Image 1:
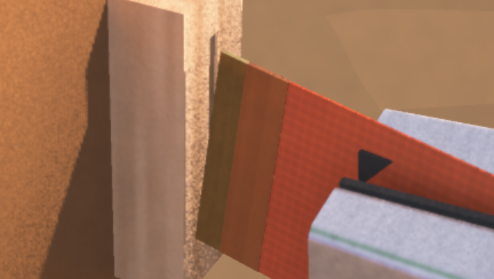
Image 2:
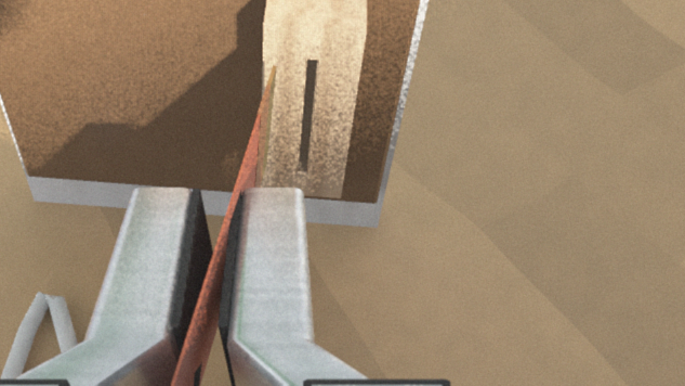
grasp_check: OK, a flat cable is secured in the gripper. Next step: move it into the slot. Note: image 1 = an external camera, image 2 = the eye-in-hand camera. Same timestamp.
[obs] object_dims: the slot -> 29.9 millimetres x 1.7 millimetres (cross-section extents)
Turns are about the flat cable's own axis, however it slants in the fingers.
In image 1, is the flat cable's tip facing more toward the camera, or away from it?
Away
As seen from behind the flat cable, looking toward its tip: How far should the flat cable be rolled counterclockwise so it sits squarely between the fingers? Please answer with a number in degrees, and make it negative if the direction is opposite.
+7
